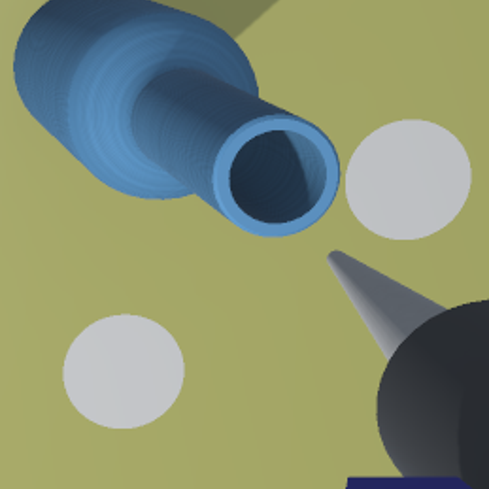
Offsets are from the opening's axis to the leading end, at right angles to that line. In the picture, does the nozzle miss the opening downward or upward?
It misses downward in the picture.
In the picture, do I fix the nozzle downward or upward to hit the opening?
Fix it upward in the picture.
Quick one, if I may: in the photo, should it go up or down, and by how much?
Up, 3 mm
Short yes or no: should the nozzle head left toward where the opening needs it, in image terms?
No
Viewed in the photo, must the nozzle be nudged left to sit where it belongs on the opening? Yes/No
No
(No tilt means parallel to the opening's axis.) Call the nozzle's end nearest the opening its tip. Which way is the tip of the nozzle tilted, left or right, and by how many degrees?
Right, 5 degrees
